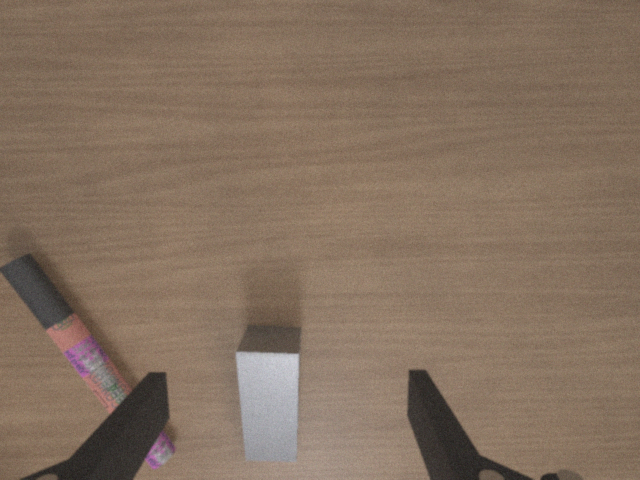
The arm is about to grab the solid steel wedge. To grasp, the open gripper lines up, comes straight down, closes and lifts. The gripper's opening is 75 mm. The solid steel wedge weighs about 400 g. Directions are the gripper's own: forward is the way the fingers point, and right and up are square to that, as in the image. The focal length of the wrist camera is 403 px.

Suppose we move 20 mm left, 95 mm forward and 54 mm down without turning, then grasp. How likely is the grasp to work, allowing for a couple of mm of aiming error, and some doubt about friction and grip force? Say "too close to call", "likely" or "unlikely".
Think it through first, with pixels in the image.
Open fingertips: (201, 389) and (333, 388)
Their height above the table: 12 mm
Way in: clear.
The fingers overlap it by 14 mm from their tips.
Width at the pads: 31 mm
Once gripped, the pads press on it head-on.
Weight: about 400 g
Center of mass: (271, 385), 2 mm horizontally from the middle of where it's gripped
The pads can hold that.
Answer: likely

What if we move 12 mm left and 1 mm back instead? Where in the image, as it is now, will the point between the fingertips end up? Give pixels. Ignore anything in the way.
(248, 396)

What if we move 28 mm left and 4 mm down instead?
(197, 405)

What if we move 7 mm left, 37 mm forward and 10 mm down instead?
(278, 367)

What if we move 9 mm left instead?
(259, 394)

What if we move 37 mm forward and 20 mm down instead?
(295, 388)

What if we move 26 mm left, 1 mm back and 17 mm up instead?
(199, 345)

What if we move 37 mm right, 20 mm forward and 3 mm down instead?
(395, 370)
